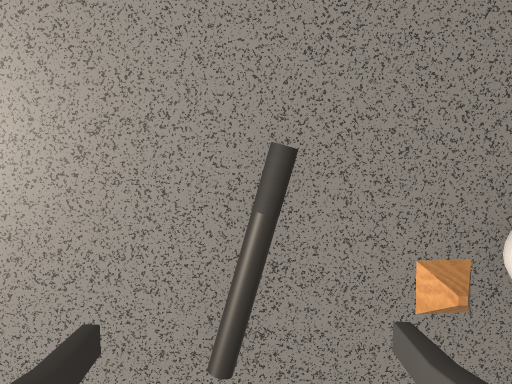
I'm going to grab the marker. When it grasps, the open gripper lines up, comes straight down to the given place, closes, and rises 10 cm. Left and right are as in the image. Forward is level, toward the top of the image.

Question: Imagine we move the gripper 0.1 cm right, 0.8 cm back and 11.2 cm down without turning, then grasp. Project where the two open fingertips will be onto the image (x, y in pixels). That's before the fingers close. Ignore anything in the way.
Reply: (173, 260) and (324, 260)

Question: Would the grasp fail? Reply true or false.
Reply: true

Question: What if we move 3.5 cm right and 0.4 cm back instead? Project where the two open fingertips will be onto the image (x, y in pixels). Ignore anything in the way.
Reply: (221, 352) and (509, 349)

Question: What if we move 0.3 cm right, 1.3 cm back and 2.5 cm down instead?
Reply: (135, 340) and (375, 338)
